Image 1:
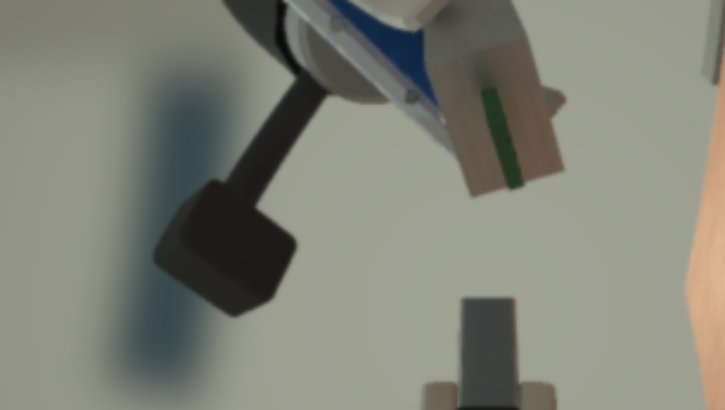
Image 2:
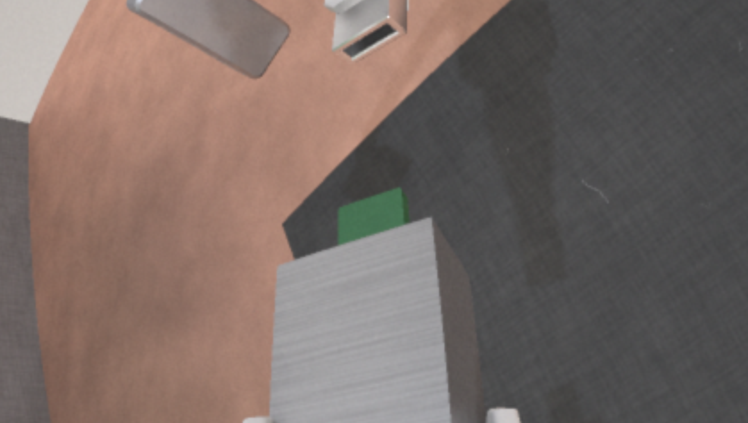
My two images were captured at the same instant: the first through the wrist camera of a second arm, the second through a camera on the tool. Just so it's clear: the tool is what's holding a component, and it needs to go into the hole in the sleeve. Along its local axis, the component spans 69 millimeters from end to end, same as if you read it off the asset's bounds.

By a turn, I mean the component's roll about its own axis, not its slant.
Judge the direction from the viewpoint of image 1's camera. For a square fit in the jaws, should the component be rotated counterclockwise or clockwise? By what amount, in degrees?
counterclockwise, 24 degrees

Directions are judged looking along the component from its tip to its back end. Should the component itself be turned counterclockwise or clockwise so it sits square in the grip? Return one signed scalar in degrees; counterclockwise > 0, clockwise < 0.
24
